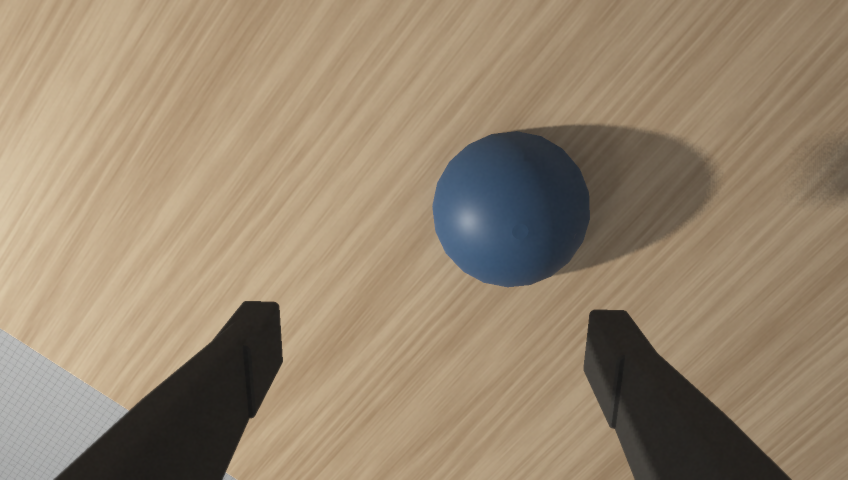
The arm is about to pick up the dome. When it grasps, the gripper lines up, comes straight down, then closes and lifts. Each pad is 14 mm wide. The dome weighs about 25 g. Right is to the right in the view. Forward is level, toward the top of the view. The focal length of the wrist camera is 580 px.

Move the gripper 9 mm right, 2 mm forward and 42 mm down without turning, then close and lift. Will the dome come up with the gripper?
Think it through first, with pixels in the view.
Open fingertips: (343, 266) and (581, 272)
Their height above the table: 29 mm
Way in: clear.
Between the pads: nothing. They close 3 mm short of it.
Answer: No

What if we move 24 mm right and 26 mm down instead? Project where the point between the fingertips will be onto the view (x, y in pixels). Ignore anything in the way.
(518, 296)

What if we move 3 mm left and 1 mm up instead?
(421, 339)

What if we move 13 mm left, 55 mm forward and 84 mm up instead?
(262, 194)

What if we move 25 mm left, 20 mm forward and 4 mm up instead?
(321, 266)

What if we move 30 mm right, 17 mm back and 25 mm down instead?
(536, 351)

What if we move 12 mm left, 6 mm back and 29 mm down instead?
(392, 310)
